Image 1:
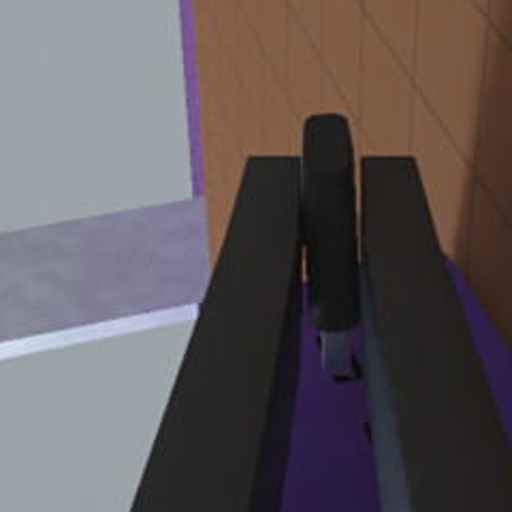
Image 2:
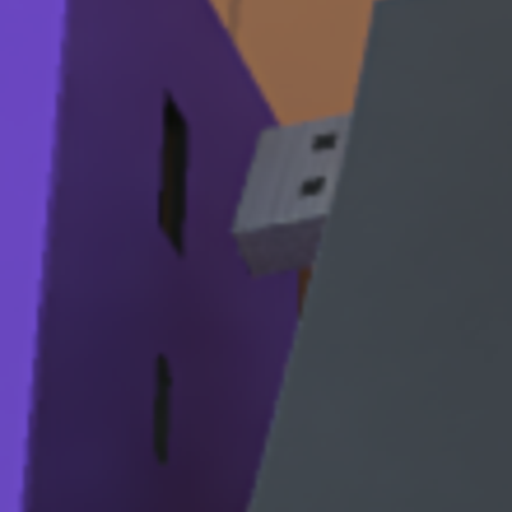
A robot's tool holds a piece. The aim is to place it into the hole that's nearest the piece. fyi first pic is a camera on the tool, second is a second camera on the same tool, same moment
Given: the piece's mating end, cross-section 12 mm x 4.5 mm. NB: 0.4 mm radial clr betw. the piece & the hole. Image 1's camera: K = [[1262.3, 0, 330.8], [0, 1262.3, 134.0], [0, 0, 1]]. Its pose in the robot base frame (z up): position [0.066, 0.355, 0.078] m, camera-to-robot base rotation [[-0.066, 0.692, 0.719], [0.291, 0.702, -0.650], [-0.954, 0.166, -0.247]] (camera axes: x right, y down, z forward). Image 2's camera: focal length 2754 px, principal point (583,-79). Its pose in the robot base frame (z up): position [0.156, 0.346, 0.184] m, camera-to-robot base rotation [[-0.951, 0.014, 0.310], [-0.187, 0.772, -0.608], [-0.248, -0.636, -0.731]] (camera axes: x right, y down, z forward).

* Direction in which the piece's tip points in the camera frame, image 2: [-0.95, 0.20, 0.22]
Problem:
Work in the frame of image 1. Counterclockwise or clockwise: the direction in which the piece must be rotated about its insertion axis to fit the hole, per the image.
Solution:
counterclockwise
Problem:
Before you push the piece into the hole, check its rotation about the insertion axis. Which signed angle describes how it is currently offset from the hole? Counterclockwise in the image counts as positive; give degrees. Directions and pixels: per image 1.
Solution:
-17.3°
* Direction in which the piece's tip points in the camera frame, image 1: [0.04, 0.81, 0.59]
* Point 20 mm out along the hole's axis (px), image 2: (431,120)
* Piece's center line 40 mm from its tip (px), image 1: (326,155)
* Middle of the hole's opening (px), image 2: (174,173)
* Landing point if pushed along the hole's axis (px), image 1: (338,382)
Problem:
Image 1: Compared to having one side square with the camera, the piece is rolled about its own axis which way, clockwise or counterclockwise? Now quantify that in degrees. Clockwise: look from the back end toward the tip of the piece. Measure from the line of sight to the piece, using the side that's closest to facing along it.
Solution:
Clockwise, 2.0°
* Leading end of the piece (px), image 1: (337,349)
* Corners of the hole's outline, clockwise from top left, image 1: (314,336), (342,330), (365,377), (336,384)
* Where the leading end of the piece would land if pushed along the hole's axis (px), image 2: (160,222)
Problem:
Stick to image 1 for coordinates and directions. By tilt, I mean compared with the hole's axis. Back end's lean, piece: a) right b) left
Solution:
b
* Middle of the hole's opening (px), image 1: (339,356)
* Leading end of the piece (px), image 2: (255,202)
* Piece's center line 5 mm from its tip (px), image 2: (320,190)
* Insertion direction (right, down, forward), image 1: [0.01, 0.85, 0.53]
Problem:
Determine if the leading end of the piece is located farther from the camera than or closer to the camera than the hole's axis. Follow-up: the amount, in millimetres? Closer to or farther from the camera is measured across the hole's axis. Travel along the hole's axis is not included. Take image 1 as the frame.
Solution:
Closer, 6 mm
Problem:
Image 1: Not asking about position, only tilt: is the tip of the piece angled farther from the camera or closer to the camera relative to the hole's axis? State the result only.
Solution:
Farther
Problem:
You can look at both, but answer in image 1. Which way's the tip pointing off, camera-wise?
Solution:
Away from the camera.
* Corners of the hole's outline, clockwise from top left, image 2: (165,85), (189,125), (183,262), (157,223)
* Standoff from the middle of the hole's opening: 7 mm
